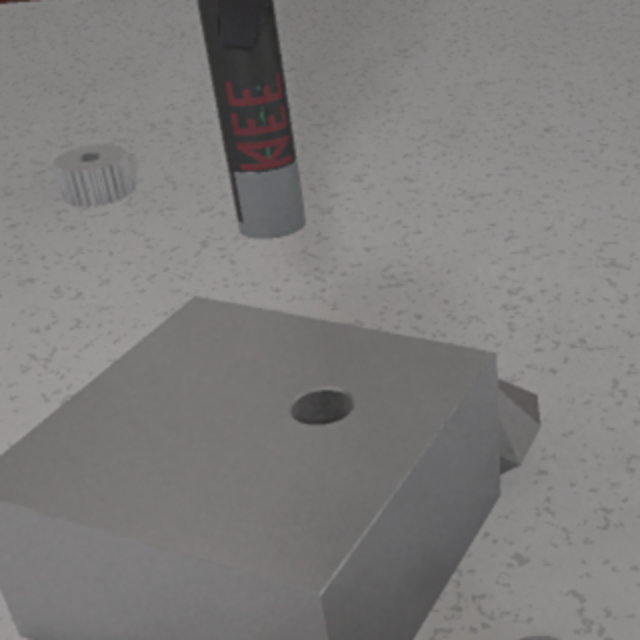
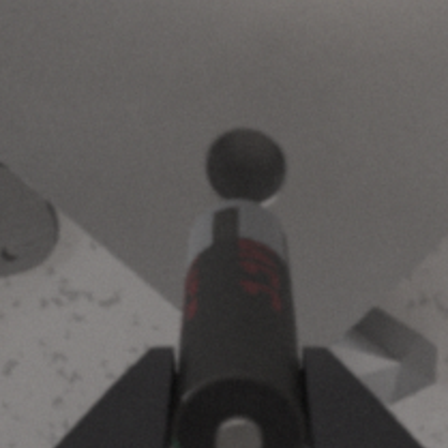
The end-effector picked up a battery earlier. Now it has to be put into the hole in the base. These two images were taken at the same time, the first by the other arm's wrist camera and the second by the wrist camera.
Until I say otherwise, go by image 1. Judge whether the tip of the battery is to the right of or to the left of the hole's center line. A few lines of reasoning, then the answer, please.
Tip at x=273, y=228, hole at x=321, y=405
Gap along the axis ≈ 45.2 mm
Pushed straight in, it lands at x=301, y=402
Its miss has a component of 20.2 px to the left
Scale that way ≈ 4.25 px/mm
Offset = 20.2 / 4.25 = 4.8 mm
Final answer: left

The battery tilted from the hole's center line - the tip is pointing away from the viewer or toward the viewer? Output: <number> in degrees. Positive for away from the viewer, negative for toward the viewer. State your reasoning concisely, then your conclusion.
If it were straight, the battery would be seen about 65° from end-on
It's seen about 71° from end-on
Its tail end leans 71 - 65 = 6° away from the viewer, so its tip points toward the viewer
Final answer: -6

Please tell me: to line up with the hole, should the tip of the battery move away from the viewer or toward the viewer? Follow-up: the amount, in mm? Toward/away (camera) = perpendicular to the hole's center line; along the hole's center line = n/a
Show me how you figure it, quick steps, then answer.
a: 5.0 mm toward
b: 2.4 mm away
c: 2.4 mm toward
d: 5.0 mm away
Image 1: tip at x=273, y=228, hole at x=321, y=405
Image 2: tip at x=238, y=244, hole at x=245, y=169
Let g be the gap along the axis, d the offset away from image 1's camera, and s the offset to the right in image 1
s ≈ -4.7 mm
In image 1 it looks 38.7 mm out along the axis: 0.83 g + 0.56 d + 0.01 s = 38.7
In image 2 it looks 1.8 mm across the axis (right is positive): 0.99 d + 0.12 s = 1.8
Solving: g = 45.1 mm, d = 2.4 mm
Final answer: c
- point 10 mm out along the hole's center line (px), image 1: x=316, y=369
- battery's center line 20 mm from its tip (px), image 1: x=257, y=133
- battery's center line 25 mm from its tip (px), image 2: x=238, y=324
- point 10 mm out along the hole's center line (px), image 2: x=240, y=188
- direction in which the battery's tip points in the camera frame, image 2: [0.02, -0.30, 0.95]
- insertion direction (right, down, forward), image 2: [0.12, -0.29, 0.95]
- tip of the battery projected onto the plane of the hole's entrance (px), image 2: x=261, y=146

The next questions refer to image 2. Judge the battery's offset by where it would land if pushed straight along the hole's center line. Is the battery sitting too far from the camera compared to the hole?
No
